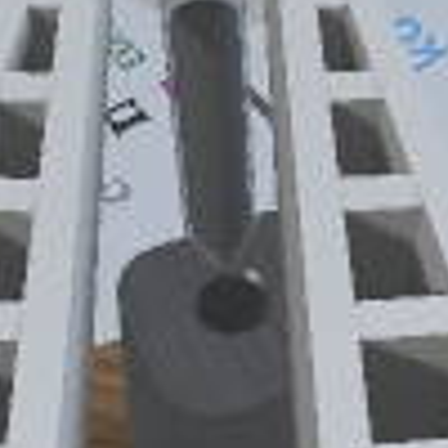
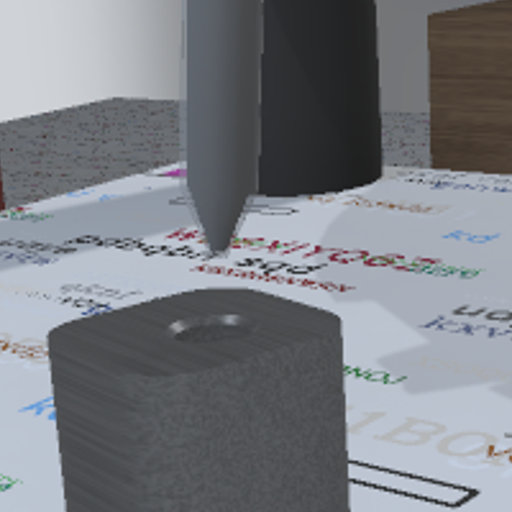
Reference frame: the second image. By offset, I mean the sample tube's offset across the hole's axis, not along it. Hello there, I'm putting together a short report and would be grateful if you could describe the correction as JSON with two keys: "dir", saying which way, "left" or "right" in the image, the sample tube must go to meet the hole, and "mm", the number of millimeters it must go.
{"dir": "left", "mm": 1.6}

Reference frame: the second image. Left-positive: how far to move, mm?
1.6 mm

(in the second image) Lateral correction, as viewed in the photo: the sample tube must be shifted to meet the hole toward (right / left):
Left

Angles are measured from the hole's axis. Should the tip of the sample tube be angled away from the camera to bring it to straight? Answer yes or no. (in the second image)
no

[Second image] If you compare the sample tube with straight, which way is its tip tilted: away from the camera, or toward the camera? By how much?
Away from the camera, 4 degrees

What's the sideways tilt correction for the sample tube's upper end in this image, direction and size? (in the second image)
Left, 5°

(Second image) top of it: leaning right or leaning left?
right

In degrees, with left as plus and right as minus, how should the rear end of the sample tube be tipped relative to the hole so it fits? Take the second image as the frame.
+5°
